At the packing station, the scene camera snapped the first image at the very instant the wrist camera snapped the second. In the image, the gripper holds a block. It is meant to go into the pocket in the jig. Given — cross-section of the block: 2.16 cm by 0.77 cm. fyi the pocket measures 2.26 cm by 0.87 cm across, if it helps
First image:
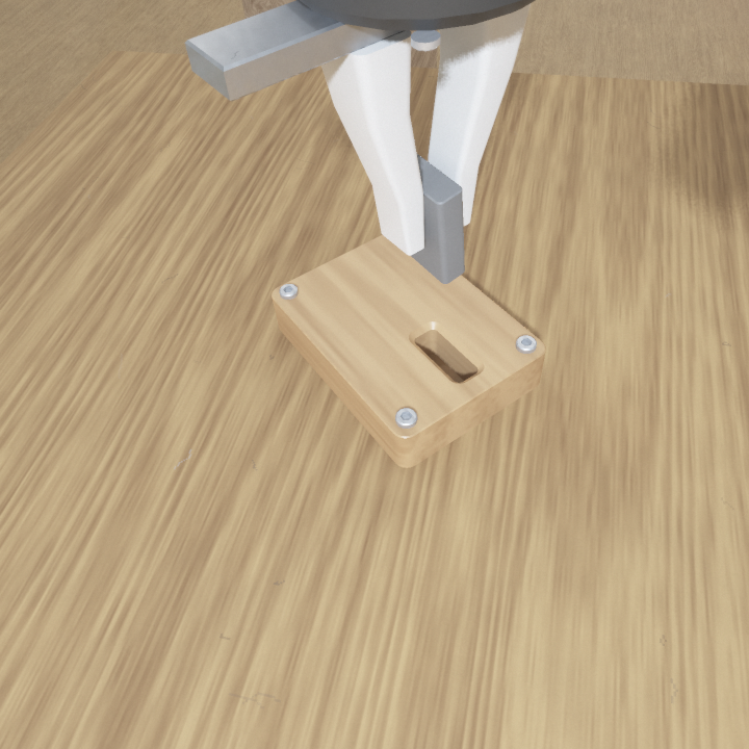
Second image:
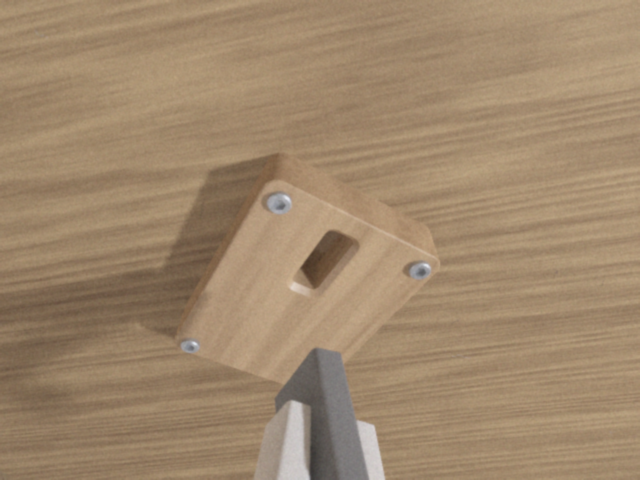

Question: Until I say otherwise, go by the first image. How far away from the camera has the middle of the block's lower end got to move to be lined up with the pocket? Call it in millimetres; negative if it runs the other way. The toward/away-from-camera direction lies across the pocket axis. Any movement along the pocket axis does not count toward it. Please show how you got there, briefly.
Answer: The first image: leading end at (430, 256), pocket at (445, 351)
The second image: leading end at (306, 376), pocket at (321, 265)
Let g be the gap along the axis, d the offset away from the first image's camera, and s the offset to the right in the first image
s ≈ -4.8 mm
In the first image it looks 25.8 mm out along the axis: 0.66 g + 0.75 d + 0.01 s = 25.8
In the second image it looks -3.7 mm across the axis (right is positive): -0.94 d - 0.35 s = -3.7
Solving: g = 32.7 mm, d = 5.7 mm
=> -5.7
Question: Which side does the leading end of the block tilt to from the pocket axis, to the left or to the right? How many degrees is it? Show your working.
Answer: Leading end at (430, 256)
20 mm back along its center line: (425, 203)
If it were straight, that would be at (430, 195)
The difference has a component of 4.9 px to the left
At about 4.0 px/mm, that's 4.9 / 4.0 = 1.2 mm
Its back end leans asin(1.2 / 20) = 3° that way, so its leading end points to the right
=> right, 3°
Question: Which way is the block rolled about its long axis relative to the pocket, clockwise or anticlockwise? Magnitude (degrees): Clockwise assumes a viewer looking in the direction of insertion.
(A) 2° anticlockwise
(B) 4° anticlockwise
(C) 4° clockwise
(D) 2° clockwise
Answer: A
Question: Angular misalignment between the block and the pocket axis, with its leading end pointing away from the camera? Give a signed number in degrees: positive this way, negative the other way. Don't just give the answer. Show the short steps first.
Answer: If it were straight, the block would be seen about 49° from end-on
It's seen about 42° from end-on
Its back end leans 49 - 42 = 7° nearer to the camera, so its leading end points further from the camera
=> +7
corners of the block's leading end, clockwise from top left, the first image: (394, 243), (416, 228), (467, 271), (445, 286)
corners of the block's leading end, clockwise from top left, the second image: (313, 345), (343, 351), (300, 403), (272, 399)
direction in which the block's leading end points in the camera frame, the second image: [-0.15, -0.61, 0.78]
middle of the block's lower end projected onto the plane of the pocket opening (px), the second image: (309, 281)
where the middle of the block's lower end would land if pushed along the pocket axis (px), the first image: (430, 337)
